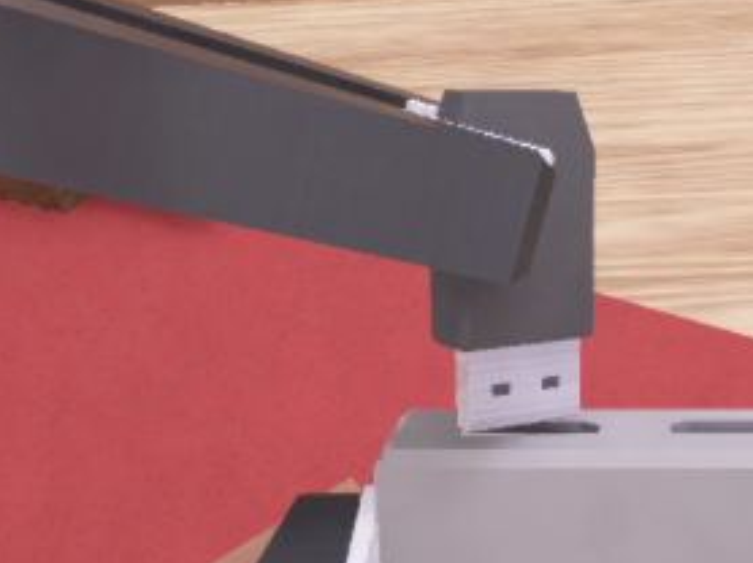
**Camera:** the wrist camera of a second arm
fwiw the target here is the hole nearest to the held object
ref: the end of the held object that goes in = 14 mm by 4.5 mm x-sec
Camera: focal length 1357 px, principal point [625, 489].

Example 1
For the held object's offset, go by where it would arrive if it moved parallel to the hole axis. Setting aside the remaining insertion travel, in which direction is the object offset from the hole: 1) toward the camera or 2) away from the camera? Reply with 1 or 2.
1
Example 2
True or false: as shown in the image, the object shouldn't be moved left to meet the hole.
True
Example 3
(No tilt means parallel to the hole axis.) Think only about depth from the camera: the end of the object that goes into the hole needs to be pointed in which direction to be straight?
Away from the camera
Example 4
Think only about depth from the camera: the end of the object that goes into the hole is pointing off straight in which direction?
Toward the camera
